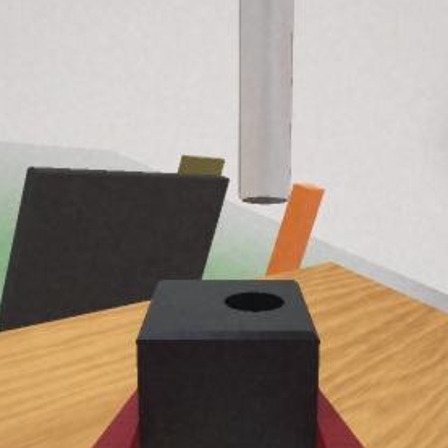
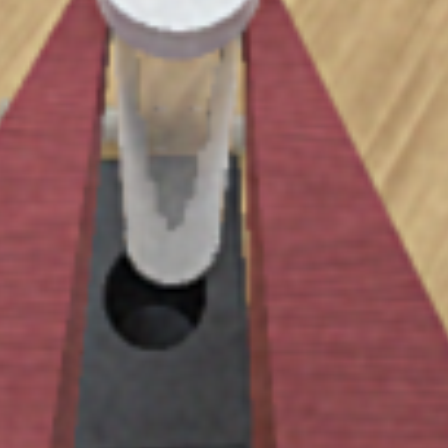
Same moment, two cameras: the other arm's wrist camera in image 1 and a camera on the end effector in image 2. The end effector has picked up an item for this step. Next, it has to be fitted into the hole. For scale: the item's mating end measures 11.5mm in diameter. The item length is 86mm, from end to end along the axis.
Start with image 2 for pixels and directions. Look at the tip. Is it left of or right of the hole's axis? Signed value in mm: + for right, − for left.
2.1
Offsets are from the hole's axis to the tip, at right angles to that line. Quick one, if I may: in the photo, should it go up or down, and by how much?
Down, 1.5 mm
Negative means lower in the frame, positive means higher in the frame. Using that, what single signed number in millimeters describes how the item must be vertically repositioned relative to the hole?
-1.5 mm
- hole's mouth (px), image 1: (254, 301)
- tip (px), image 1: (264, 200)
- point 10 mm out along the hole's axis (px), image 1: (254, 259)
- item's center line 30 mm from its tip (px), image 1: (265, 61)
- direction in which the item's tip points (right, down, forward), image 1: [0.00, 0.98, 0.21]
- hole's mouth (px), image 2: (155, 294)
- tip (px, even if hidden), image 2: (172, 235)
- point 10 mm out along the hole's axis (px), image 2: (155, 275)
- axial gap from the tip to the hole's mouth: 23.3 mm
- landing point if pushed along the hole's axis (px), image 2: (170, 282)
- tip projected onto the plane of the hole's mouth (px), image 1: (263, 299)
